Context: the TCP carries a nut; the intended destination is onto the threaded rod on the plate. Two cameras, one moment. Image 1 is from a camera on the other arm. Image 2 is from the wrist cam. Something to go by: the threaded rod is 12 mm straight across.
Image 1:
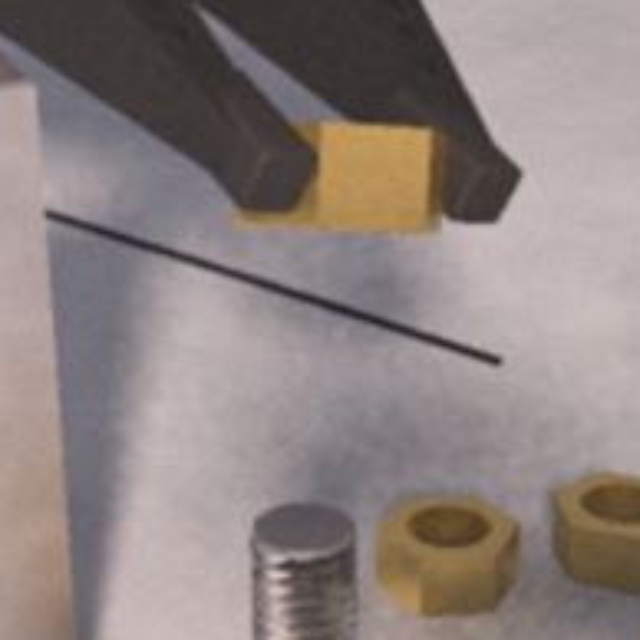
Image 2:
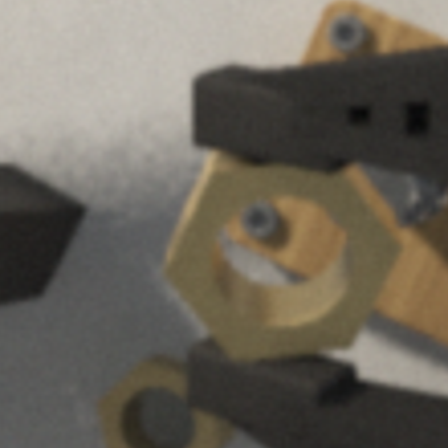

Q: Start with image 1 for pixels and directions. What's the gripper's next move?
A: Tilt the nut's tail end 4 degrees left and 21 degrees closer to the camera, pivoting on its leading end. Move the nut 4.0 mm left. Then guide it straight on.
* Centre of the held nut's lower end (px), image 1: (338, 230)
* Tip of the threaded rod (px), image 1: (303, 526)
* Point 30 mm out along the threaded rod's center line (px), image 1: (300, 272)
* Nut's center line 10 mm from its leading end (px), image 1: (344, 131)
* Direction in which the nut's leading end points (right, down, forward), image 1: [-0.05, 0.99, 0.10]
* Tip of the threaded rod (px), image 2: (367, 190)
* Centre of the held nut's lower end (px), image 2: (282, 226)
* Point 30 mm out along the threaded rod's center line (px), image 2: (319, 196)
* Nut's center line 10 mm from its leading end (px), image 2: (282, 262)
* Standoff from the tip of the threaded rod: 34.5 mm
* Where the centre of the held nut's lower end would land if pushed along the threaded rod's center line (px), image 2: (345, 213)
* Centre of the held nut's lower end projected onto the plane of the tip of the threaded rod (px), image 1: (339, 527)
